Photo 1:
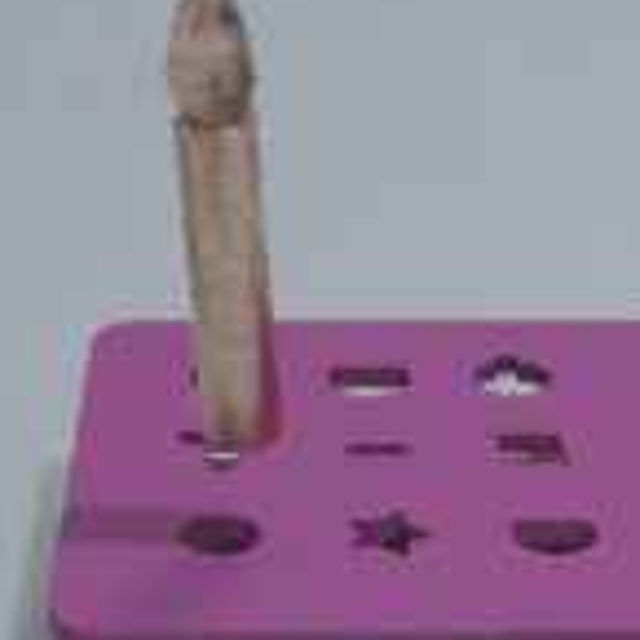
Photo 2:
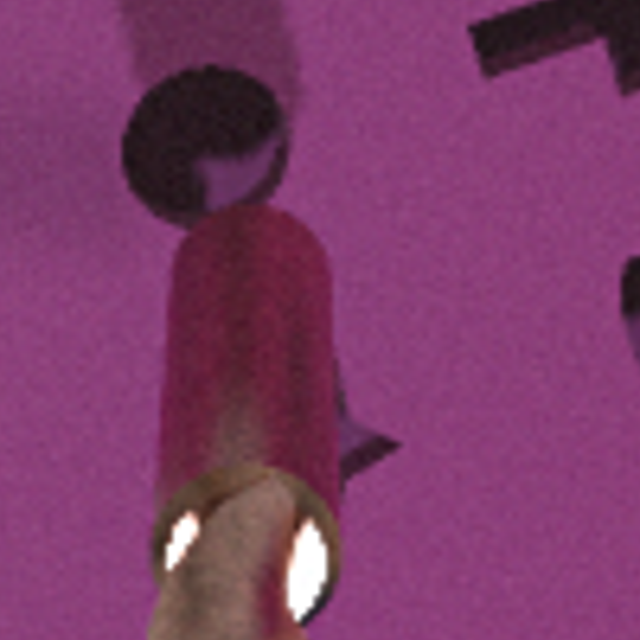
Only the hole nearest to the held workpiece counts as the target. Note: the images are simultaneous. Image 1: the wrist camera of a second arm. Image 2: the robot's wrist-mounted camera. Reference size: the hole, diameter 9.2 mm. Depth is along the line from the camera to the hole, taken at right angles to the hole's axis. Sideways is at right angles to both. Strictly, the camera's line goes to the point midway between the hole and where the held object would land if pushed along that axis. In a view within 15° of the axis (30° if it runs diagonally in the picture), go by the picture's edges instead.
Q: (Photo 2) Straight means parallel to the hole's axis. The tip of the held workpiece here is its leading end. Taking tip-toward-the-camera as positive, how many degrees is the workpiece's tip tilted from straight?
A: -6 degrees
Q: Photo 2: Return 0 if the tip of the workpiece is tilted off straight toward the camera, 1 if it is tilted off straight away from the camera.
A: 1
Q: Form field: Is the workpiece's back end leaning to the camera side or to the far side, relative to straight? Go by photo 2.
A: The back end leans 6° to the camera side.
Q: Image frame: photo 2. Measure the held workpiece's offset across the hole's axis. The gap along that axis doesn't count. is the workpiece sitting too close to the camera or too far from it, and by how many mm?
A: too far from the camera, 2 mm
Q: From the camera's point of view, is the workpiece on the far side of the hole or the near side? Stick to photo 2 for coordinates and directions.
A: The far side
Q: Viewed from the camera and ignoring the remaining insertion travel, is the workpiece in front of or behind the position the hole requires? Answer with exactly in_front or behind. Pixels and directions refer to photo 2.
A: behind
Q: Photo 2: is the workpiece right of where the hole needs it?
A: no
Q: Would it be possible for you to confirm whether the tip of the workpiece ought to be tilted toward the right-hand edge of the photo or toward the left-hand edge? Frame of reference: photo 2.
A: It ought to be tilted toward the left-hand edge.
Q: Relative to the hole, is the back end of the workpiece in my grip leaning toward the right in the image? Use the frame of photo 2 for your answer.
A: No
